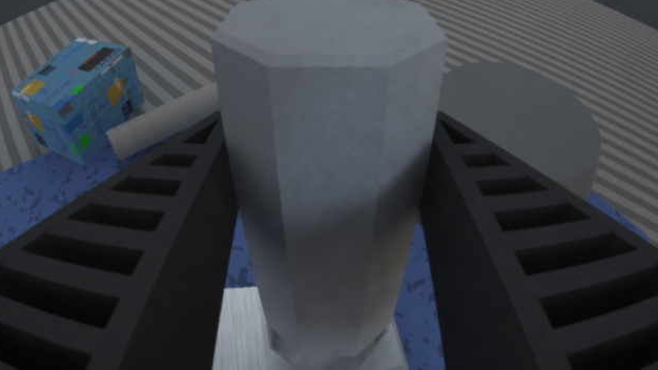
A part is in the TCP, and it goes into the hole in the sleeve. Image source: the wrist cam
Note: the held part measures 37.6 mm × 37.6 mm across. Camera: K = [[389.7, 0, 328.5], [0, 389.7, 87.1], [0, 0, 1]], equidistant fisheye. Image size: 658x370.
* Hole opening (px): [325, 319]
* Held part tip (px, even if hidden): [328, 304]
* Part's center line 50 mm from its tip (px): [328, 194]
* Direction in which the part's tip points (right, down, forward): [0.00, 0.88, 0.47]
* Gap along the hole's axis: 14.3 mm
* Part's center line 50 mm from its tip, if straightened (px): [338, 219]
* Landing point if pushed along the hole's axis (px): [327, 319]
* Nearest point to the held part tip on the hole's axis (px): [327, 304]
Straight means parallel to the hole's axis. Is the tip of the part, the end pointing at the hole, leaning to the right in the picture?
Yes
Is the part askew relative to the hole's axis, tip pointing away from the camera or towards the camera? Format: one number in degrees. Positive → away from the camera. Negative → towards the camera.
-8
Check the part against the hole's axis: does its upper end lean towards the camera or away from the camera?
Away
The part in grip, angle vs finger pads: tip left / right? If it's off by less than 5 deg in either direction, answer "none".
none
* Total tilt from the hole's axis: 9 deg
